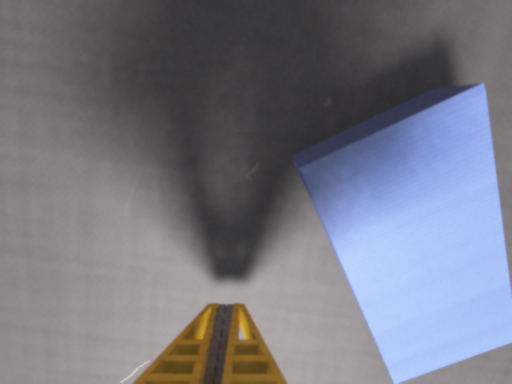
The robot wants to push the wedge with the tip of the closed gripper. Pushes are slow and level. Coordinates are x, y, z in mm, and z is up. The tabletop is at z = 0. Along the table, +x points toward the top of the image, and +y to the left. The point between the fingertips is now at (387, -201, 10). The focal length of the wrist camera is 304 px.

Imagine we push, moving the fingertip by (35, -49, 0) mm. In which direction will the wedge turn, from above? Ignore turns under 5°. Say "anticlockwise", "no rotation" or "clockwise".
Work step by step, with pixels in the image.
The push goes from (226, 311) to (390, 208).
In the image, it goes mostly right.
The center of mass is at (408, 231). Projected to the push's height, it's at (413, 235).
The push's line passes above the center of mass.
Pushing right, above the center of mass, turns it clockwise.
Answer: clockwise
